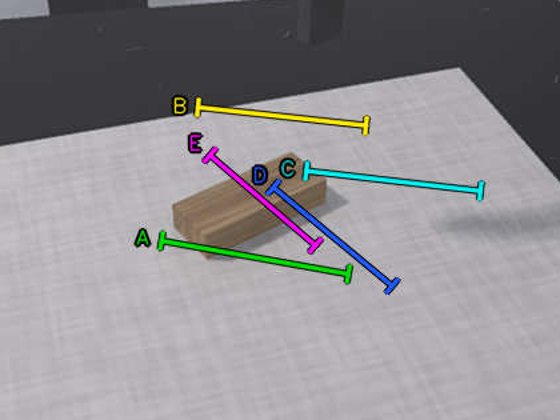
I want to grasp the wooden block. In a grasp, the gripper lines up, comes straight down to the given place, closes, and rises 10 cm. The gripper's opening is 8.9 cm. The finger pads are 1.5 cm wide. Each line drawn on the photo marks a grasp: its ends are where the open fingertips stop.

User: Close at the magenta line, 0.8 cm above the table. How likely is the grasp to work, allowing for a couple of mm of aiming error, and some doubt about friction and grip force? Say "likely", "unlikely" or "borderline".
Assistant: likely
